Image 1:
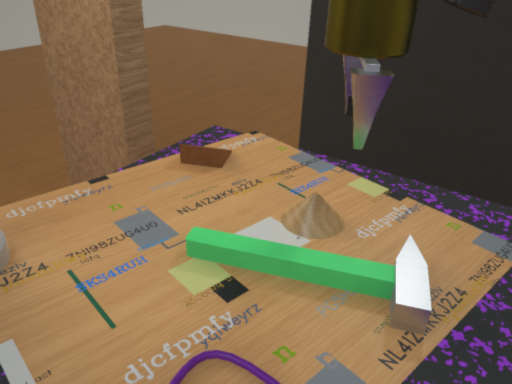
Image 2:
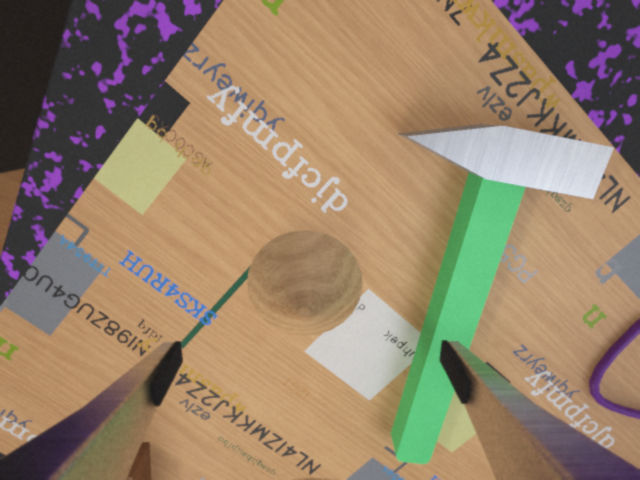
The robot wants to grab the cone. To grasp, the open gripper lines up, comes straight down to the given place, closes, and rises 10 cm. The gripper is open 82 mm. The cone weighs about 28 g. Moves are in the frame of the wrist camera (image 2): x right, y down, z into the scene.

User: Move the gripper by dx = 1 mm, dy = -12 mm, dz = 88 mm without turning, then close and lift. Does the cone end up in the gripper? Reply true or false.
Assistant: false

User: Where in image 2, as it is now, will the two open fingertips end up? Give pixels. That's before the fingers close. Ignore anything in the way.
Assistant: (241, 282) and (391, 282)

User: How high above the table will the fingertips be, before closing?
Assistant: 21 mm
